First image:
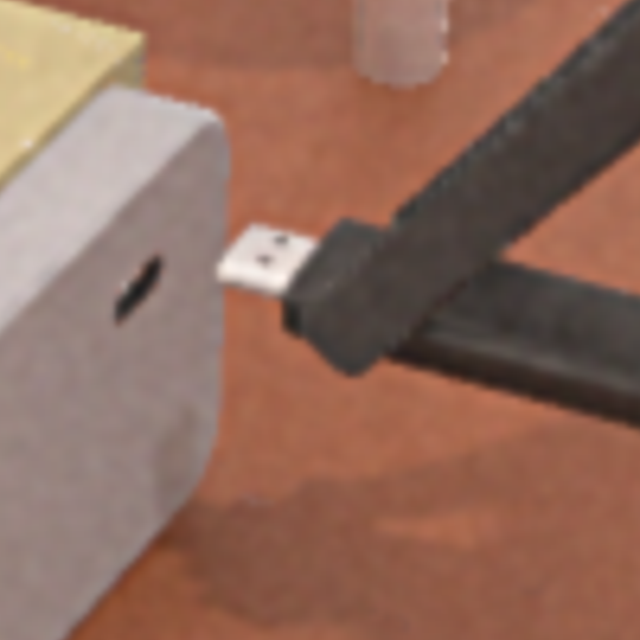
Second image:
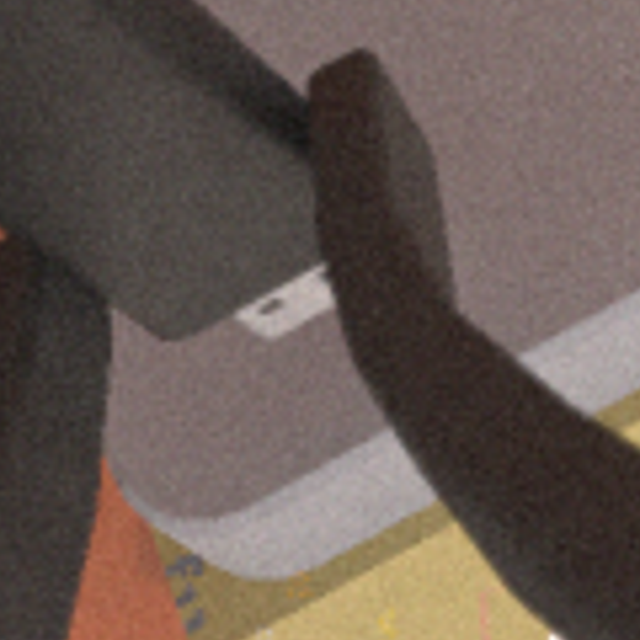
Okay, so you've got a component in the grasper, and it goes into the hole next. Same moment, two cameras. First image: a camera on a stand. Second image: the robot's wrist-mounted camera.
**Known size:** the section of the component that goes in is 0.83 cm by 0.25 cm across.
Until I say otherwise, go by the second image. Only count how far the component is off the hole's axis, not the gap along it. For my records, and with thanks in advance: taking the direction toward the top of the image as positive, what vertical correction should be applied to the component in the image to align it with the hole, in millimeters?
+5 mm

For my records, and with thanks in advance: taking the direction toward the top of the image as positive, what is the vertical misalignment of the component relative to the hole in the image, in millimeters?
-5 mm

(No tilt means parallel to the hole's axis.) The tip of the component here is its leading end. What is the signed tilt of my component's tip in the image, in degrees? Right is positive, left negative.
3°

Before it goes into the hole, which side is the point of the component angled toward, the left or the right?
It's angled toward the right.

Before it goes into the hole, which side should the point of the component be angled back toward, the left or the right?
It should be angled back toward the left.
